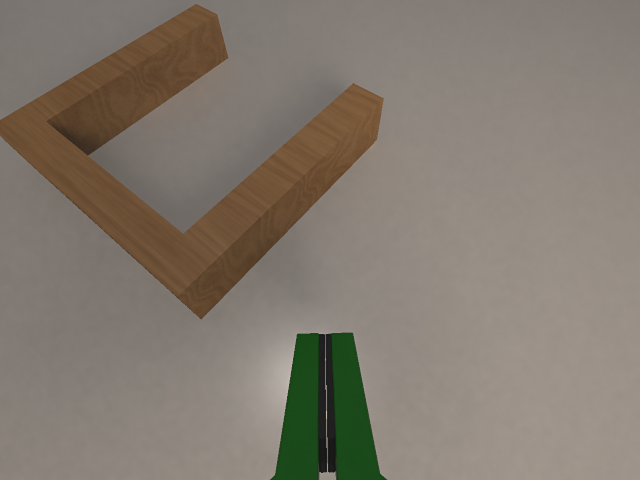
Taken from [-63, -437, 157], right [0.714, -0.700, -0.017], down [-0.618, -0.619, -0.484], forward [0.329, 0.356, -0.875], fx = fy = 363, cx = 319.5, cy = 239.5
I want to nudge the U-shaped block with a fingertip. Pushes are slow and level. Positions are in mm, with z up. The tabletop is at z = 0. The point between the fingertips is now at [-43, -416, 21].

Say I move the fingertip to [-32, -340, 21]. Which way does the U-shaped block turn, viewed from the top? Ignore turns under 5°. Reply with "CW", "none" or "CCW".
none

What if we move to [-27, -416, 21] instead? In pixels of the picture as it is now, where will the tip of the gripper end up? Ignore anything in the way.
[355, 318]
